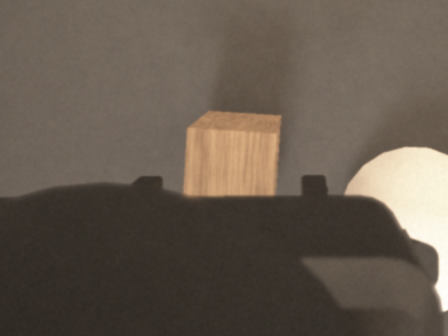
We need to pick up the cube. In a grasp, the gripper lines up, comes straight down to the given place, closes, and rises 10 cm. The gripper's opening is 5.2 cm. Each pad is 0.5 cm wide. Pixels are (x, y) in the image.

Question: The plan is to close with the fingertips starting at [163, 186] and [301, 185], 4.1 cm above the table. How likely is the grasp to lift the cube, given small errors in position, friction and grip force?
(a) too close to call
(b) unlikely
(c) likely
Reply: b
